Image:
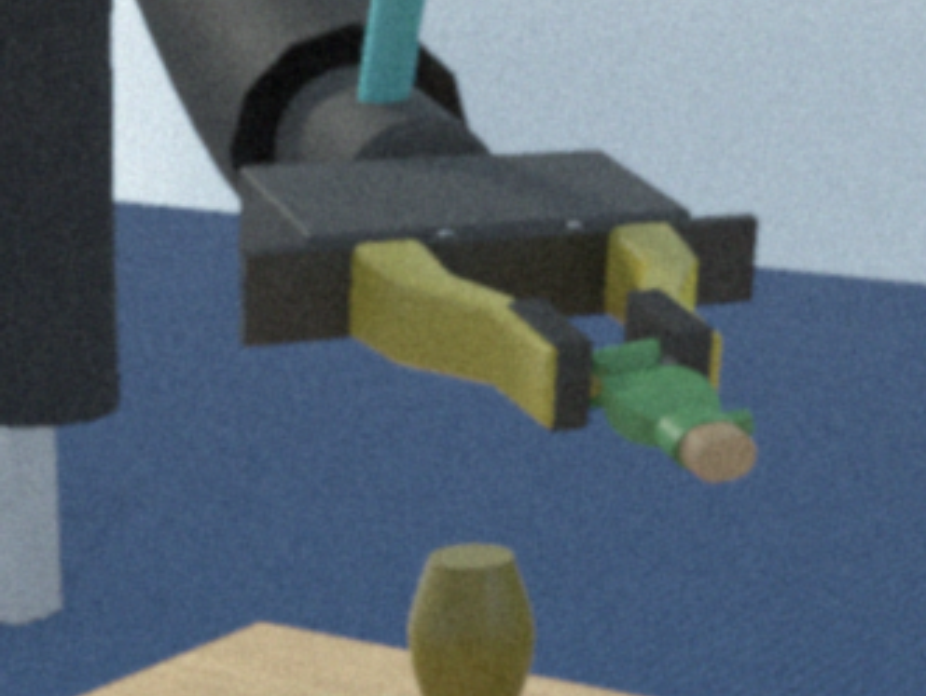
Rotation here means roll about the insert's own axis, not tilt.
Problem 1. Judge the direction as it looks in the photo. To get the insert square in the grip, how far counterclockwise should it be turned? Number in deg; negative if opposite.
-5.5
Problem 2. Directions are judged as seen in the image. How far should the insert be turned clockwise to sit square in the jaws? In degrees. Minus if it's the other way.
+5.5
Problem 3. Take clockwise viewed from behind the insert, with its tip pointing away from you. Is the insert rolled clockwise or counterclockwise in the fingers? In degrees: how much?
Clockwise, 5.5°
